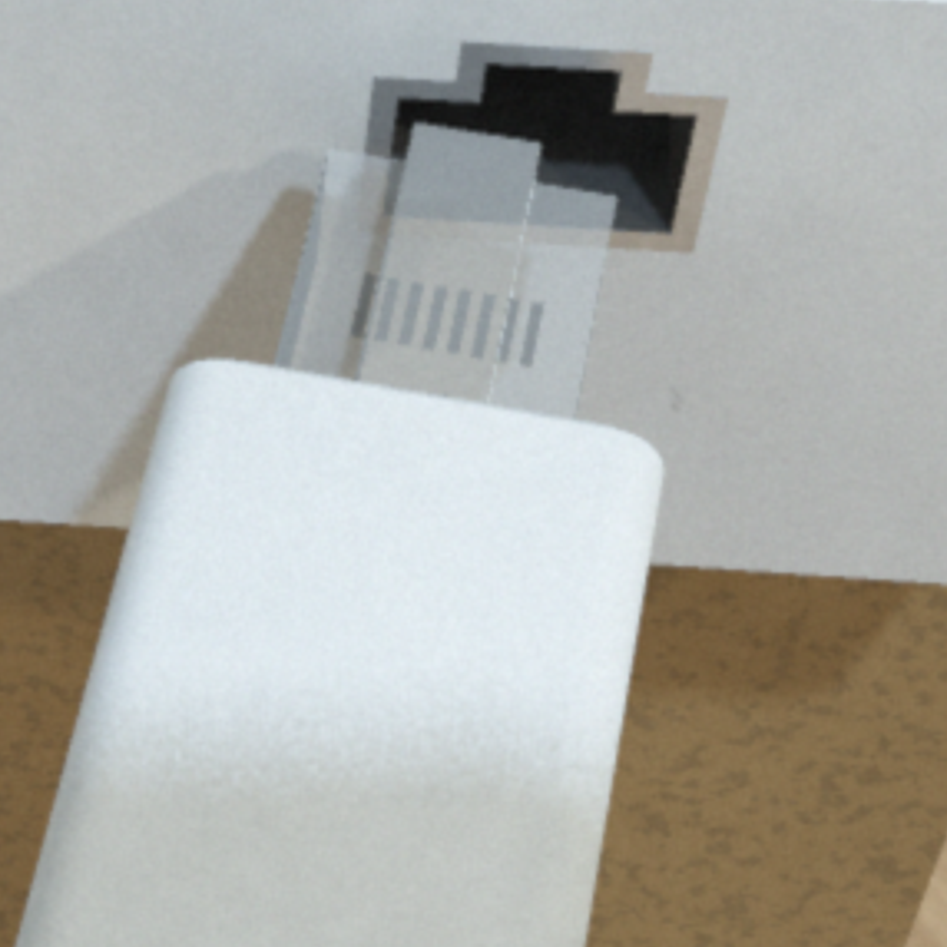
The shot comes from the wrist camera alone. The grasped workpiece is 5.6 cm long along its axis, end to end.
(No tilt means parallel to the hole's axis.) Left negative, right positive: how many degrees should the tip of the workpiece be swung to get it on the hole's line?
-8°

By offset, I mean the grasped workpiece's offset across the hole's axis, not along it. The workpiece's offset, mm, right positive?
-2.9 mm
